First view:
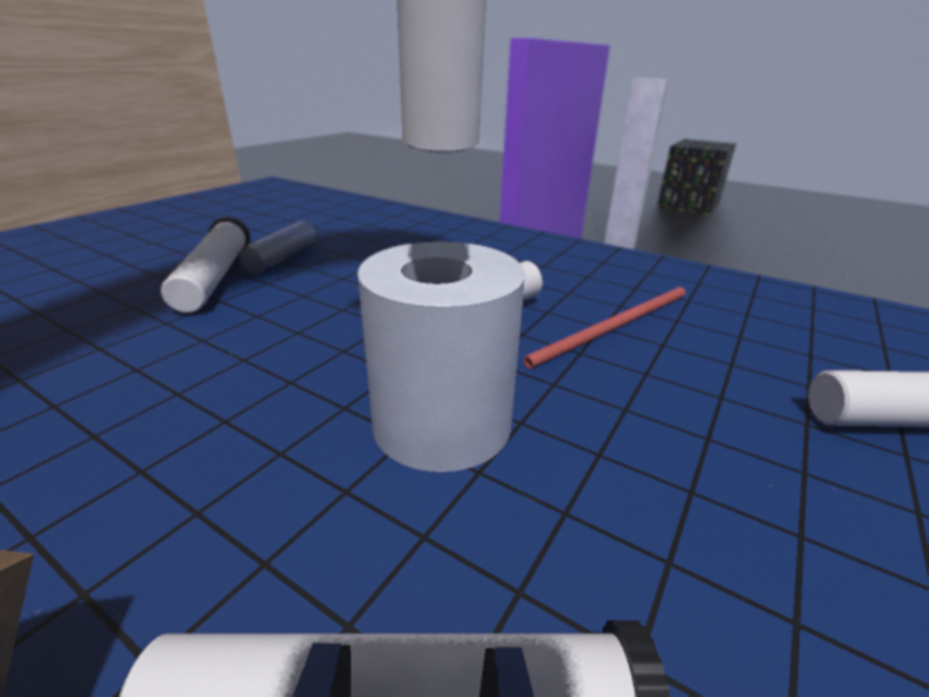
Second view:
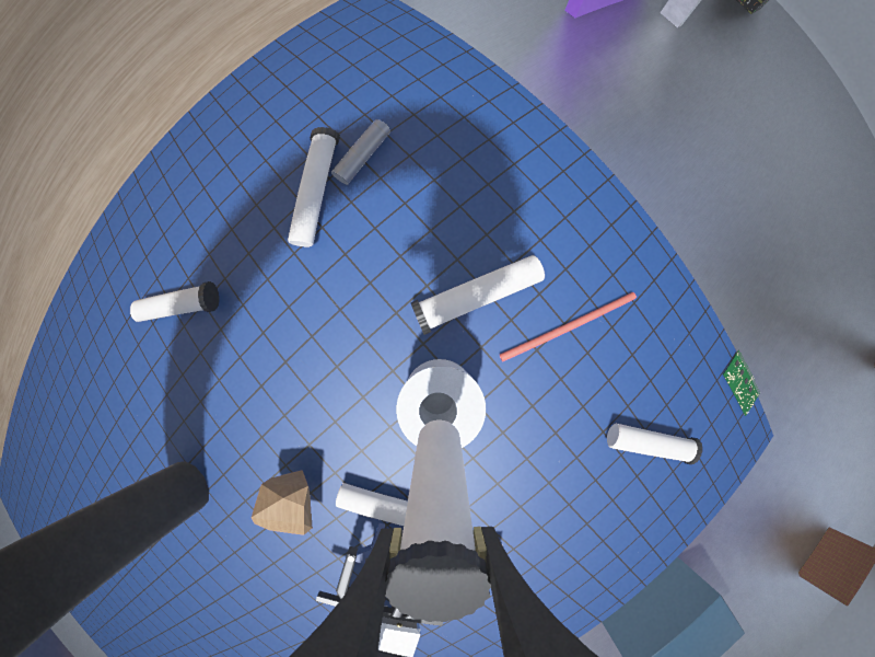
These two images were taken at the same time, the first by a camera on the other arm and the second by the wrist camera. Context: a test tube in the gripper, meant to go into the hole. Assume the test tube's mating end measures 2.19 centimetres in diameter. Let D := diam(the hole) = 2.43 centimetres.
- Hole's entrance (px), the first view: (436, 269)
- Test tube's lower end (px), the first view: (440, 142)
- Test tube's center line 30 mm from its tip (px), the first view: (441, 16)
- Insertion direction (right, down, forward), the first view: [-0.02, 0.86, 0.51]
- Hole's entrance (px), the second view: (438, 411)
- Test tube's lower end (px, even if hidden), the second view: (439, 438)
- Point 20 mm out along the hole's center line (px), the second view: (438, 418)
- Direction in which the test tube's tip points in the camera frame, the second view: [0.01, -0.09, 1.00]
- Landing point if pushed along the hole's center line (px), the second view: (438, 420)
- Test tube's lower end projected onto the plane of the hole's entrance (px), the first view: (441, 276)
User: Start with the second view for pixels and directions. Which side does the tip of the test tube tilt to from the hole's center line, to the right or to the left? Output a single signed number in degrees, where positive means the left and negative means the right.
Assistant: -1
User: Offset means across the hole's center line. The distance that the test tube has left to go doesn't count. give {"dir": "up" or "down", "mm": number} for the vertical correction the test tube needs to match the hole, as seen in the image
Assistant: {"dir": "up", "mm": 6.0}
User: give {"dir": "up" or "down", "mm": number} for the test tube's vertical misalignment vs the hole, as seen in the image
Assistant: {"dir": "down", "mm": 6.0}
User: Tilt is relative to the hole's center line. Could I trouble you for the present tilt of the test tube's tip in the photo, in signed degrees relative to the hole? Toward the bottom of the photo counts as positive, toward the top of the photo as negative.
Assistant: -7°
